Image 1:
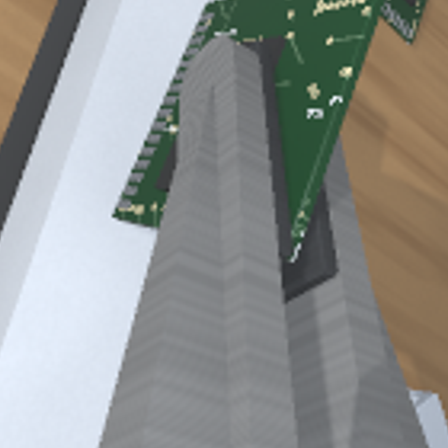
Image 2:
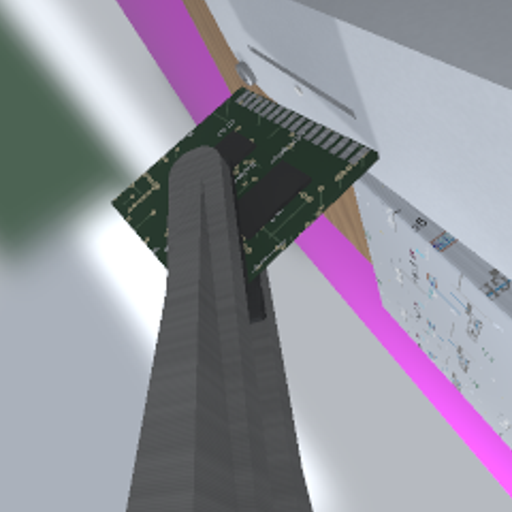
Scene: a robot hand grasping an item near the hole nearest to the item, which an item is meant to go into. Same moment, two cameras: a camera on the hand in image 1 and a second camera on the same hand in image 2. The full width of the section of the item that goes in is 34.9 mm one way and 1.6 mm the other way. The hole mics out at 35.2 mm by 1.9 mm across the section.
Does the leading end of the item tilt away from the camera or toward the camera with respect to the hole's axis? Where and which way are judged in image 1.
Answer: Away

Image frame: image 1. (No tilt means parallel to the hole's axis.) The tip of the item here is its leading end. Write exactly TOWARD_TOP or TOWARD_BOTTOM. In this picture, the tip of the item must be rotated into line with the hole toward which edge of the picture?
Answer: TOWARD_BOTTOM

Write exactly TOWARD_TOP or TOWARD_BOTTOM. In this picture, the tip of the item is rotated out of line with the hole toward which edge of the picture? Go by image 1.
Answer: TOWARD_TOP

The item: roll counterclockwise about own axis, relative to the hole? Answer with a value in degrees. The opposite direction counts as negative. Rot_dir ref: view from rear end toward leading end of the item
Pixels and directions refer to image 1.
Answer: -3.0

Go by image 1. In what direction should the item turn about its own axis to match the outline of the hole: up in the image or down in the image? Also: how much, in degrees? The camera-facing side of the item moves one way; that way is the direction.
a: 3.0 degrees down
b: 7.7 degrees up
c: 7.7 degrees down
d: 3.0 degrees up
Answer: a

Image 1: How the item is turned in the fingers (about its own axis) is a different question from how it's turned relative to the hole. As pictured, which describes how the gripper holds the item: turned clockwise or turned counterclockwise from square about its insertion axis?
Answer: It's held turned clockwise from square.

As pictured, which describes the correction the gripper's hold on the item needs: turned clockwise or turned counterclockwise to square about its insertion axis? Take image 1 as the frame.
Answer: It needs to be turned counterclockwise.

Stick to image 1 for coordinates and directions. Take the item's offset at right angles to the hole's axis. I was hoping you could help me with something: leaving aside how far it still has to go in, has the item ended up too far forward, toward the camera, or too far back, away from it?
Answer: forward
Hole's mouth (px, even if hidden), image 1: (191, 103)
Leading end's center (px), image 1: (164, 106)
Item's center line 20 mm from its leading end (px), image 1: (247, 102)
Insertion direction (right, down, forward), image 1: [-0.57, 0.24, 0.79]
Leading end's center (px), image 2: (301, 116)
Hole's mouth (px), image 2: (292, 75)
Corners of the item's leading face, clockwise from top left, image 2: (242, 85), (378, 151), (380, 158), (244, 91)
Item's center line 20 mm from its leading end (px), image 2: (222, 188)
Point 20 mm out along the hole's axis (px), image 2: (205, 140)
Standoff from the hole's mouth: 3.1 mm
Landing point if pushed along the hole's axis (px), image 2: (315, 106)
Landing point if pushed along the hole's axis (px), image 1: (153, 110)

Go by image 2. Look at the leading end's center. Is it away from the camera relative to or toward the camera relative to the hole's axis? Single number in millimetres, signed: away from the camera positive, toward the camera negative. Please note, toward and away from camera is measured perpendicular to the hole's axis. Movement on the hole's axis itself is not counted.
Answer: 0.7

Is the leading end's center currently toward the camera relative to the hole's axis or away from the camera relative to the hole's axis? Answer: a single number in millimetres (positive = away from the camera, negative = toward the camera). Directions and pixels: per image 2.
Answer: 0.7
